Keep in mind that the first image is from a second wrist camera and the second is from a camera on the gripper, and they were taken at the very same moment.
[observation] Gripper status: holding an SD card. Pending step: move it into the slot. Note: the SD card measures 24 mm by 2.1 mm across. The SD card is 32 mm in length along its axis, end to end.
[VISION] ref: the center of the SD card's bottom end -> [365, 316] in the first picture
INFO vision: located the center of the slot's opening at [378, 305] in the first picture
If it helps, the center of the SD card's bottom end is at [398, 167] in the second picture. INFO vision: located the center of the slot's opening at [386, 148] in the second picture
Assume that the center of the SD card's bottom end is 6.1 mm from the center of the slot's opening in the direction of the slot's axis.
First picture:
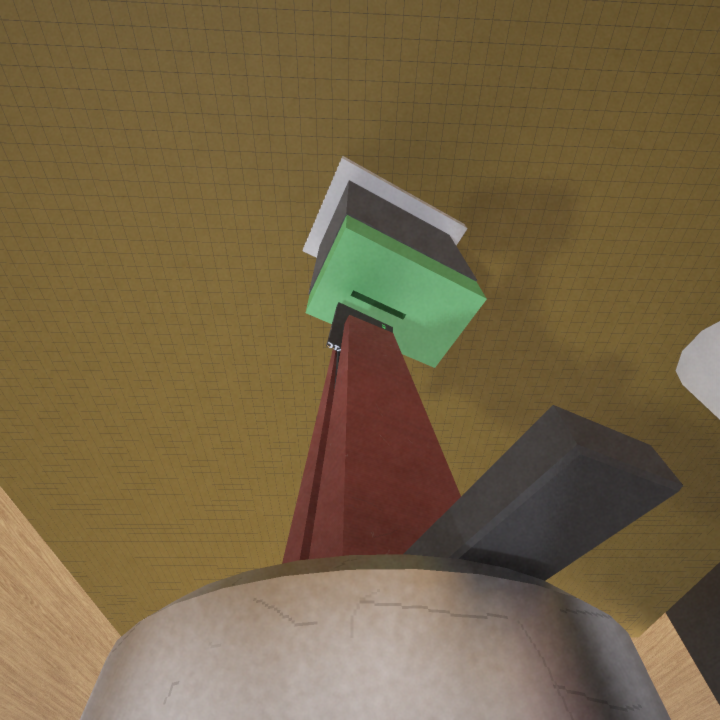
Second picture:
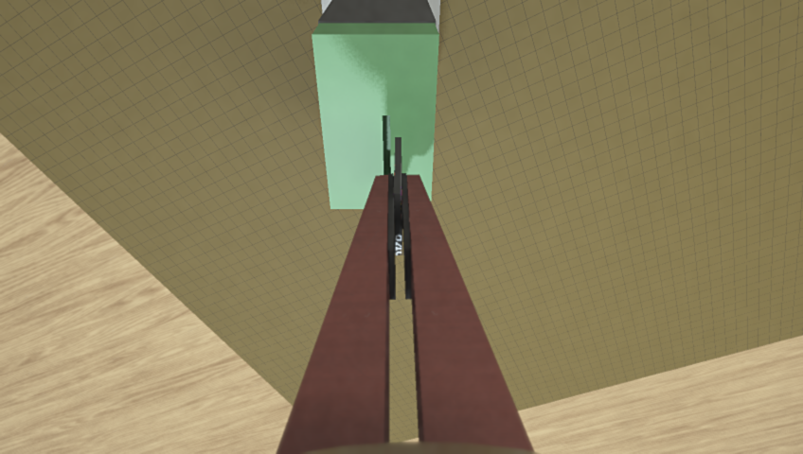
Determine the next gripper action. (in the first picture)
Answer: Swing the SD card's rear end 3° right and 3° away from the camera, pivoting on its leading end. Shift the SD card 6 mm right and 1 mm towards the camera. Then slide it straight in.
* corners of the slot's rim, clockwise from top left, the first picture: [353, 290], [406, 314], [403, 319], [350, 295]
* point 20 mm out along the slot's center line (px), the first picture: [381, 330]
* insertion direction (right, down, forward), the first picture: [-0.02, -0.58, 0.81]
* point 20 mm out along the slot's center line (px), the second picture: [386, 176]
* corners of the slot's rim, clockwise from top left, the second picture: [382, 115], [390, 115], [391, 179], [383, 179]
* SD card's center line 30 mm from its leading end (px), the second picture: [398, 222]
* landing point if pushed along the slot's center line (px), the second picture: [398, 159]
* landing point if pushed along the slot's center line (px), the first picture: [364, 309]
